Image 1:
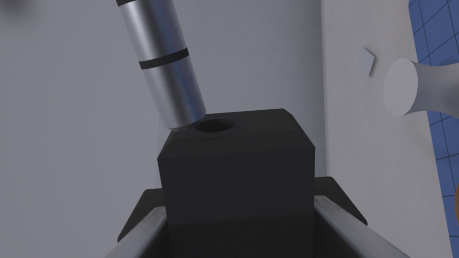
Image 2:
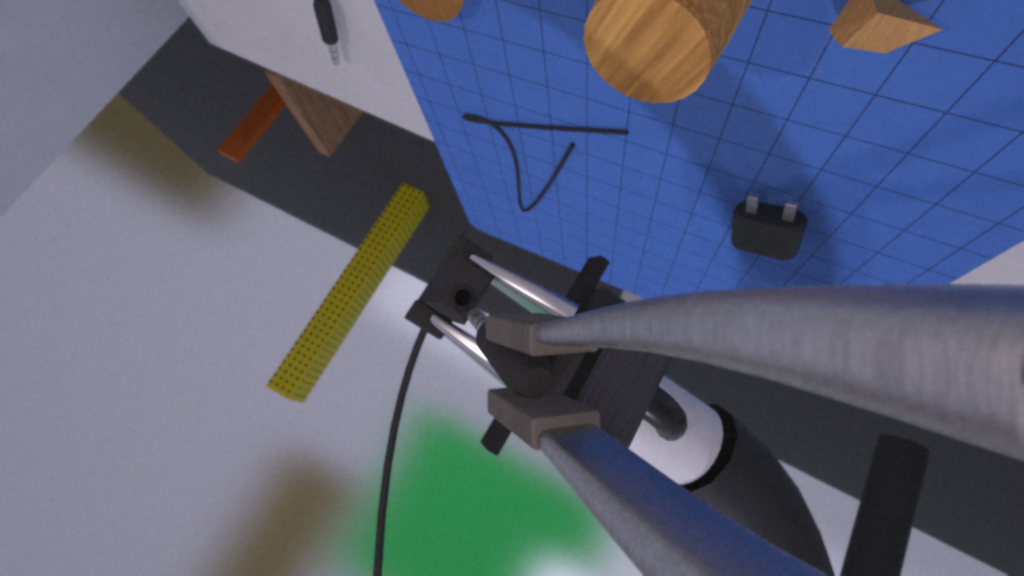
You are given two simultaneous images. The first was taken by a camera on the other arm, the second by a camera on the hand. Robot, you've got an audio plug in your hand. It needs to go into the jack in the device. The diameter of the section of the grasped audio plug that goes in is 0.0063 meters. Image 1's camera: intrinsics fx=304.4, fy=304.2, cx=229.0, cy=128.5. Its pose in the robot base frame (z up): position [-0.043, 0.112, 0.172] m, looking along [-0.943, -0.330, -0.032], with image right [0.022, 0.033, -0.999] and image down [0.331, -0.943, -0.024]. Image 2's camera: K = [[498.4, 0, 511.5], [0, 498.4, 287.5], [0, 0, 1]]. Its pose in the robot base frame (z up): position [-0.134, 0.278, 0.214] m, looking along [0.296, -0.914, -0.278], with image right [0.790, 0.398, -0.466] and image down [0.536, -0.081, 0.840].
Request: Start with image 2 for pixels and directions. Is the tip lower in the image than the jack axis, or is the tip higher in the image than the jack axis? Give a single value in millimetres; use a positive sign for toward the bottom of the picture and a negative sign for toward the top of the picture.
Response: 6

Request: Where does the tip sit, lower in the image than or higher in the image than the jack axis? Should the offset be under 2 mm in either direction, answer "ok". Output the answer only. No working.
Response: lower

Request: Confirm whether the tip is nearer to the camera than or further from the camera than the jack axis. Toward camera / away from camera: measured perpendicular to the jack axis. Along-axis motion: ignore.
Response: further

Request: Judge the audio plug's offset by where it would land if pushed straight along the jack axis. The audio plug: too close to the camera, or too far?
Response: Too far

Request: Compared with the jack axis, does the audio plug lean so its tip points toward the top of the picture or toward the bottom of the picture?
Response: up

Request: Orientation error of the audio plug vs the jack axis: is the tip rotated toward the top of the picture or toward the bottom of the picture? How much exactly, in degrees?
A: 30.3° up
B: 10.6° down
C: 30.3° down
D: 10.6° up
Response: D

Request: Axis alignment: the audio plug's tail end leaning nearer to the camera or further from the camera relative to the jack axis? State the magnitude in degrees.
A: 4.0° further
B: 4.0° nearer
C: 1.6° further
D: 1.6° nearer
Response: D

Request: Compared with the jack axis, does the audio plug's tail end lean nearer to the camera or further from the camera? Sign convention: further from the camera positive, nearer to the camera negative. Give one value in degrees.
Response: -1.6
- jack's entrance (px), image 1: x=215, y=125
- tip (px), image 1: x=186, y=124
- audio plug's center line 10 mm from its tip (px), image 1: x=162, y=53
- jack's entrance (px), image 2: x=463, y=297
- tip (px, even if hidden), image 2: x=474, y=315
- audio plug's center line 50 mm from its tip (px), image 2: x=512, y=356
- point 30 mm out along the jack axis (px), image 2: x=486, y=300
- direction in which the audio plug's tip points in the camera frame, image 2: [-0.28, -0.19, 0.94]
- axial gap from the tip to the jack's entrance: 3 mm
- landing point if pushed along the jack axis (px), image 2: x=472, y=315
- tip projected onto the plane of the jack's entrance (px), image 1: x=189, y=143
